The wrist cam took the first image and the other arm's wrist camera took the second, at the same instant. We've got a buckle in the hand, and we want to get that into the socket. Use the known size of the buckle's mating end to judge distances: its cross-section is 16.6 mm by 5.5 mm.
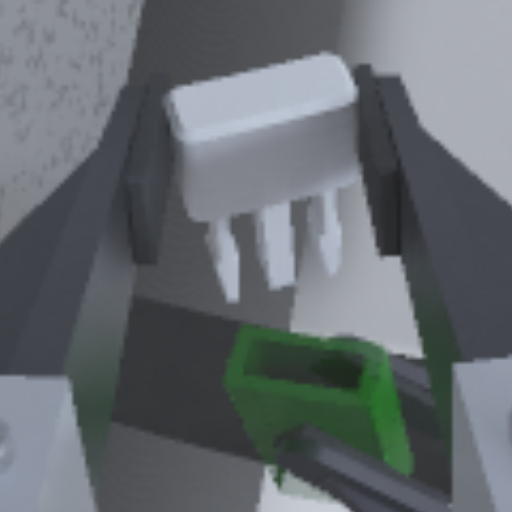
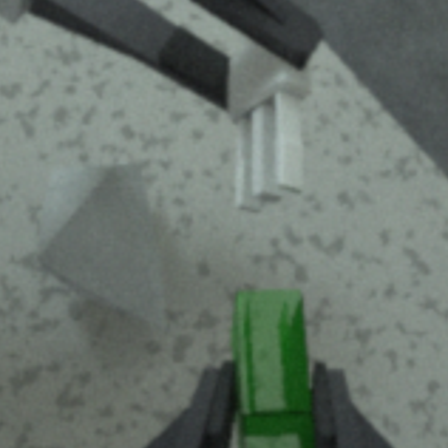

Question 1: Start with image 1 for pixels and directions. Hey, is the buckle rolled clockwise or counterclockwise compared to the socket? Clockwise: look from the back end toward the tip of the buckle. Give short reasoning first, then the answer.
Across its tip, its midline runs from [222, 286] to [331, 257]
Matched to the socket, that would run from [222, 260] to [333, 282]
So it's rolled about 32° counterclockwise
Final answer: counterclockwise

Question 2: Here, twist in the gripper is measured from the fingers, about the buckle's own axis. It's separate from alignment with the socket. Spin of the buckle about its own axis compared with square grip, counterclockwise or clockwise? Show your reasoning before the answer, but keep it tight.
Across its tip, its midline runs from [222, 286] to [331, 257]
Square in the fingers, that would run from [220, 274] to [334, 268]
So it's rolled about 15° counterclockwise
Final answer: counterclockwise

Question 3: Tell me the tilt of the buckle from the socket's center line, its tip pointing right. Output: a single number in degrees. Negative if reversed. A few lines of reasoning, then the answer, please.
Tip at [277, 272]
30 mm back along its center line: [263, 130]
If it were straight, that would be at [231, 133]
The difference has a component of 31.2 px right
At about 8.9 px/mm, that's 31.2 / 8.9 = 3.5 mm
Its back end leans asin(3.5 / 30) = 7° that way, so its tip points left
Final answer: -7

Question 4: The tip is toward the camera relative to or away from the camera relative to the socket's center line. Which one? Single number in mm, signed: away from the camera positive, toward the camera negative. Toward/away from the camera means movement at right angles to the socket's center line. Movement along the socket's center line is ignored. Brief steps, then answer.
Image 1: tip at [277, 272], socket at [303, 364]
Image 2: tip at [268, 199], socket at [264, 311]
Let g be the gap along the axis, d the offset away from image 1's camera, and s the offset to the right in image 1
s ≈ 0.9 mm
In image 1 it looks 13.1 mm out along the axis: 0.48 g + 0.88 d = 13.1
In image 2 it looks 21.8 mm out along the axis: 0.94 g - 0.2 d + 0.27 s = 21.8
Solving: g = 23.4 mm, d = 2.1 mm
Final answer: 2.1

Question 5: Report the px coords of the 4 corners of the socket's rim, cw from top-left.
[251, 337], [367, 353], [358, 391], [239, 373]

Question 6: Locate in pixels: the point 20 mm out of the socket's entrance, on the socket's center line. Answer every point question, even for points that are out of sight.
[279, 299]

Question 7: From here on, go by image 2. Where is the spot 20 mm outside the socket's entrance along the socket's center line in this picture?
[257, 213]

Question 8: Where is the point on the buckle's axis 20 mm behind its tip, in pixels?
[268, 110]

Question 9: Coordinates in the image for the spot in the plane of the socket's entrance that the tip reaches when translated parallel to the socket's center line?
[276, 311]

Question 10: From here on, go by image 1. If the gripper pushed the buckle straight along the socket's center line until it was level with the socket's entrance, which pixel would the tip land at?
[304, 351]

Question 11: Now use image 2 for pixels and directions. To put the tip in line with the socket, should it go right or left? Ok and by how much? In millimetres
2.2 mm left

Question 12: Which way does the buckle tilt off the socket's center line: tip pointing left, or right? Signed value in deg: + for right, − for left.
-3

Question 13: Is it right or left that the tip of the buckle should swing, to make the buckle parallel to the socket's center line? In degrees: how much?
3 degrees right
